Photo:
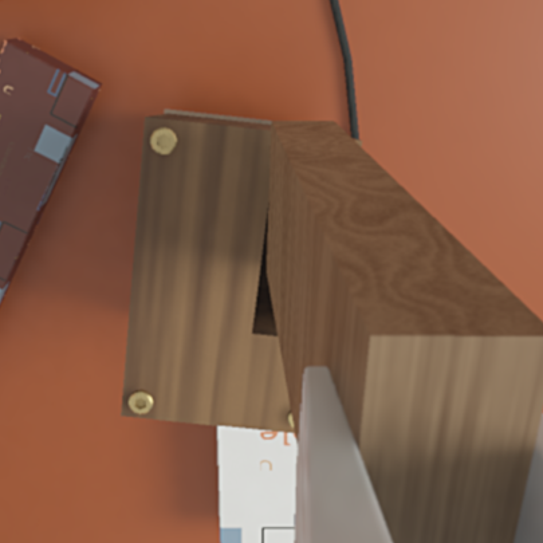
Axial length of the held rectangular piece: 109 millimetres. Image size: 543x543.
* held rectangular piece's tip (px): (298, 198)
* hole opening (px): (290, 266)
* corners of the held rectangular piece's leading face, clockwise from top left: (271, 120), (333, 120), (323, 270), (266, 270)
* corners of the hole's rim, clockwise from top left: (270, 188), (332, 194), (310, 340), (251, 333)
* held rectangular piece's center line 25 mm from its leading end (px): (311, 230)
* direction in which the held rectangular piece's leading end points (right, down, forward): [0.01, -0.35, 0.93]
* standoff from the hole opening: 6.2 mm
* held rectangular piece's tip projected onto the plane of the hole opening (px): (295, 195)
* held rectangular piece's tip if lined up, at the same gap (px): (293, 272)
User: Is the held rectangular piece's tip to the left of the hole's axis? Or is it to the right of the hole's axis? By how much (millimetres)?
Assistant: 0.7 mm right
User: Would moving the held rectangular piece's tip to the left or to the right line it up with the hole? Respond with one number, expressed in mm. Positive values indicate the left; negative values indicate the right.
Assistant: 0.7
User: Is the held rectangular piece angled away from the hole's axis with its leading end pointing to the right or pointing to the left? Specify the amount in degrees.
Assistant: 0 degrees
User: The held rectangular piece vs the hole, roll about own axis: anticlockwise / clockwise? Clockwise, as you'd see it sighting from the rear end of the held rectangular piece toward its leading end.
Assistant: anticlockwise
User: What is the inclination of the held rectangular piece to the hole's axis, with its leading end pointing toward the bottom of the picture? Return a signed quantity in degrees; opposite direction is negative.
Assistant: -8
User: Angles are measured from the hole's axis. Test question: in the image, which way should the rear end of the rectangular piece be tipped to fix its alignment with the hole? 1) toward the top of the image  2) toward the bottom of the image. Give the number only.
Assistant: 1
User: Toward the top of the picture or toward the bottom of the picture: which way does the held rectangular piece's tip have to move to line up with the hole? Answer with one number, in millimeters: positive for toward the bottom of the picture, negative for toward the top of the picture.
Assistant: 19.2
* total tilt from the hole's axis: 8 degrees
